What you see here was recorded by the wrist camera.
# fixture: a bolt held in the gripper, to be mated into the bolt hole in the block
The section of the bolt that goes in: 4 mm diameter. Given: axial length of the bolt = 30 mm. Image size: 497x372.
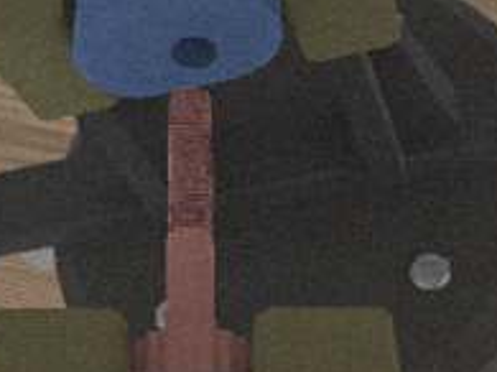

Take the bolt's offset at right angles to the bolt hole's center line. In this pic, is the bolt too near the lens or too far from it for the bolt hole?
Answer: Too far
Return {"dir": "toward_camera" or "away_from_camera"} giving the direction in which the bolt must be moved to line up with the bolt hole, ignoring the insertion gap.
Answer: {"dir": "toward_camera"}
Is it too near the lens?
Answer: No
